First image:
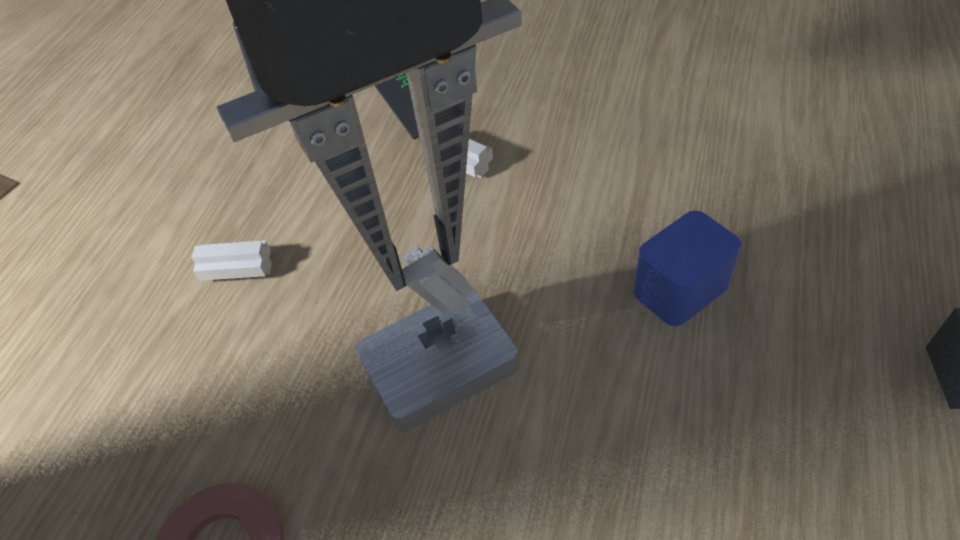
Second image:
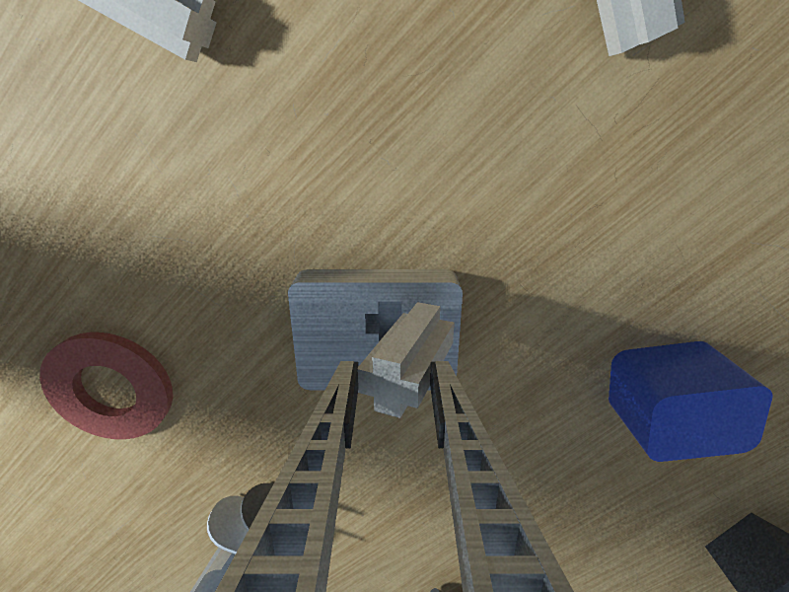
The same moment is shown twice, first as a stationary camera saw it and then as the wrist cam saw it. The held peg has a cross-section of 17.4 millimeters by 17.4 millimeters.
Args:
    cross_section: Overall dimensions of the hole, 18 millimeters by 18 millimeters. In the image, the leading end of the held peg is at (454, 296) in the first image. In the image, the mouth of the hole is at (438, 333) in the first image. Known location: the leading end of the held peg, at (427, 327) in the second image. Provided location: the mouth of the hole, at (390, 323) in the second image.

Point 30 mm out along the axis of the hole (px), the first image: (429, 293)
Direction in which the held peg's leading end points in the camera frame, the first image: [0.40, 0.39, 0.83]
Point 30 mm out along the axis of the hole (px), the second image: (389, 370)
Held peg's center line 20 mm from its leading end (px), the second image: (406, 359)
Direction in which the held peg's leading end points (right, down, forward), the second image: [0.38, -0.40, 0.84]
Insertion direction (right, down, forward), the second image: [0.00, -0.40, 0.91]
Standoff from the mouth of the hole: 13 mm
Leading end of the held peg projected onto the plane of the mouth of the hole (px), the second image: (425, 310)
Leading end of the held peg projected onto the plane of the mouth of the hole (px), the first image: (457, 312)
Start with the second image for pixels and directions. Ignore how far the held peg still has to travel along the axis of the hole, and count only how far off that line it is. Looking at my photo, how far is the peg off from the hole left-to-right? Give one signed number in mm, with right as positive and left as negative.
+13 mm
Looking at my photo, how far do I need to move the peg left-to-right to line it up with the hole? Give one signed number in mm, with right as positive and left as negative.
-13 mm
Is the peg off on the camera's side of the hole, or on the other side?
the camera's side
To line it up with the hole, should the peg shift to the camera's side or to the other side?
the other side
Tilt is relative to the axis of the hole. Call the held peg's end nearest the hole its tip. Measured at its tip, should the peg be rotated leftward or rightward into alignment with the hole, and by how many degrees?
Leftward, 22°
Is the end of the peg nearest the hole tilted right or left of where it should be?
right
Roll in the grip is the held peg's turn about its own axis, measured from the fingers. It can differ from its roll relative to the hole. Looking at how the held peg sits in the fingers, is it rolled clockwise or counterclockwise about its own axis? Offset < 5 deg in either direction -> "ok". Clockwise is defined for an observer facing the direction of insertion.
ok
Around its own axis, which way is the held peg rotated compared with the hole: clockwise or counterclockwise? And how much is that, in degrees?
0 deg
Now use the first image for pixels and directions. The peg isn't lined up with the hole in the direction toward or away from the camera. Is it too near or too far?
Too far
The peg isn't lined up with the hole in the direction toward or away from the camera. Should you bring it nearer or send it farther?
Nearer
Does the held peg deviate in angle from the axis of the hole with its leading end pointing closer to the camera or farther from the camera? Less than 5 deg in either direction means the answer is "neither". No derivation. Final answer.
Farther
